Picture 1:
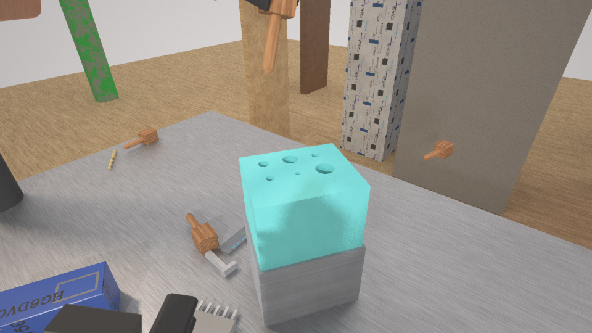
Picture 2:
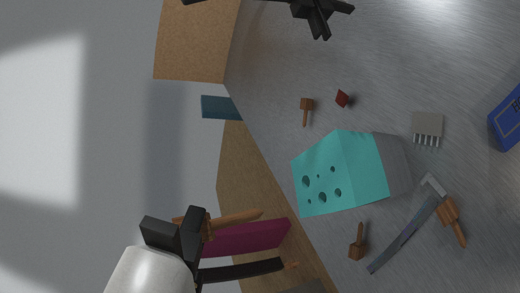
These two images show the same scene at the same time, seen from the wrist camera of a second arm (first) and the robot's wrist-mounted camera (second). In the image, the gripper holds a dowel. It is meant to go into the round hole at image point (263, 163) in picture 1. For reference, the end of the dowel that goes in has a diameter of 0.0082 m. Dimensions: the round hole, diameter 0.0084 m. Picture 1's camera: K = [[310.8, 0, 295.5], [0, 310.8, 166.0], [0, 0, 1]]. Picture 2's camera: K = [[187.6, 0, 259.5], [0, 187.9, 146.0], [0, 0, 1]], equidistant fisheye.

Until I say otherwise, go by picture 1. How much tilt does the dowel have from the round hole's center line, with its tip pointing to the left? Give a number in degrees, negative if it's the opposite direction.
13
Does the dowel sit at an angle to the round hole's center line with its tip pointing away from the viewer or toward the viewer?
Toward
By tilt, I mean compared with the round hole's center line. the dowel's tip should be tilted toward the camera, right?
no
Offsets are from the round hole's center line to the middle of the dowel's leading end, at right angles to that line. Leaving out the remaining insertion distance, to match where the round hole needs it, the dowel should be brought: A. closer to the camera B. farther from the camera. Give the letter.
A
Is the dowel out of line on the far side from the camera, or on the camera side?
On the far side from the camera, 6.5 mm.
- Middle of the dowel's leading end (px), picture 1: (266, 74)
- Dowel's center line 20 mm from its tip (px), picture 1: (271, 43)
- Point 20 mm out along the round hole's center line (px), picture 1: (261, 140)
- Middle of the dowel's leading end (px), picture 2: (263, 211)
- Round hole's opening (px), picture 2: (337, 193)
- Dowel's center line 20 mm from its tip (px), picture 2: (235, 219)
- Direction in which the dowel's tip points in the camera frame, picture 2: [0.95, -0.22, 0.22]
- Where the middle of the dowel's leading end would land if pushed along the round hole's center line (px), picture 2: (332, 200)
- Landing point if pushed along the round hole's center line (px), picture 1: (272, 158)
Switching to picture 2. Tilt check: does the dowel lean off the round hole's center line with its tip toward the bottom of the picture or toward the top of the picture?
Up
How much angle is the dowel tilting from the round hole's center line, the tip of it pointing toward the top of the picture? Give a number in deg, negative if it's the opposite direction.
11
